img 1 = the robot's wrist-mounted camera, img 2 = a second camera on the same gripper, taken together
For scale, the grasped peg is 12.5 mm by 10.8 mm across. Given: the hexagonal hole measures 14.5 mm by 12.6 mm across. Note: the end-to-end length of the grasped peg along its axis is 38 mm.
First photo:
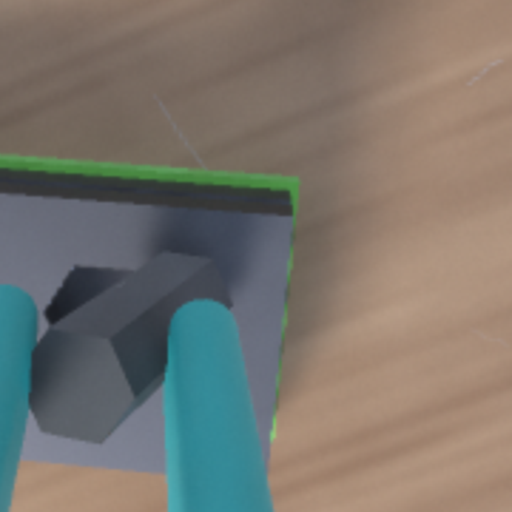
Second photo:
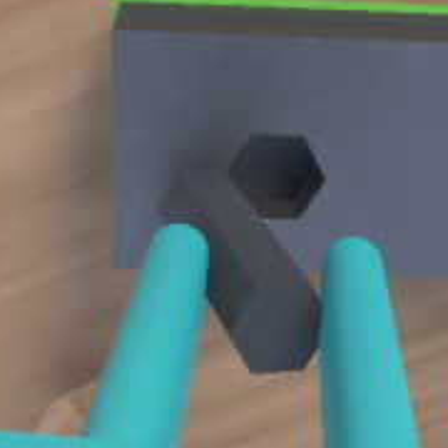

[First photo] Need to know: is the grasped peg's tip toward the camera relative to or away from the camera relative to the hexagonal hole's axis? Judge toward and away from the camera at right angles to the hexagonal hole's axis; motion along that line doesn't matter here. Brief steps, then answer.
The first photo: tip at (184, 297), hexagonal hole at (100, 317)
The second photo: tip at (199, 206), hexagonal hole at (274, 179)
Let g be the gap along the axis, d the offset away from the first photo's camera, and s the offset to the right in the first photo
s ≈ 9.2 mm
In the first photo it looks -6.3 mm out along the axis: 0.29 g + 0.95 d - 0.09 s = -6.3
In the second photo it looks 1.8 mm out along the axis: 0.35 g - 0.83 d - 0.43 s = 1.8
Solving: g = 1.6 mm, d = -6.3 mm
=> toward

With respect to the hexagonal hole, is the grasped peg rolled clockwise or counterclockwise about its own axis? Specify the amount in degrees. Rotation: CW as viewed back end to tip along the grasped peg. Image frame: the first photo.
clockwise, 1 degree

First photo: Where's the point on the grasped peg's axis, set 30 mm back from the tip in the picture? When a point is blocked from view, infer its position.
(102, 363)

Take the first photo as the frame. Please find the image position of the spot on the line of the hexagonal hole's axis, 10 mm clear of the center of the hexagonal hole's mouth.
(91, 339)

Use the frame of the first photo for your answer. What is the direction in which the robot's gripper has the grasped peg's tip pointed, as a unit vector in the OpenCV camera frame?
[0.35, -0.24, 0.91]

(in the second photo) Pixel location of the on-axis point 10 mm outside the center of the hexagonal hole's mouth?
(279, 205)

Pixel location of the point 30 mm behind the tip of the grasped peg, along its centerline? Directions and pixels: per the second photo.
(260, 298)

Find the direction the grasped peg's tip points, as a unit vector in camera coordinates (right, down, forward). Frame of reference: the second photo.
[-0.27, -0.39, 0.88]

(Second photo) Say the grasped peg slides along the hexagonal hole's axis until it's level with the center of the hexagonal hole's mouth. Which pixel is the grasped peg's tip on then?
(199, 202)

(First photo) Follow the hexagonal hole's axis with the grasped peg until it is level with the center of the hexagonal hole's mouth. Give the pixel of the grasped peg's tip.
(185, 294)
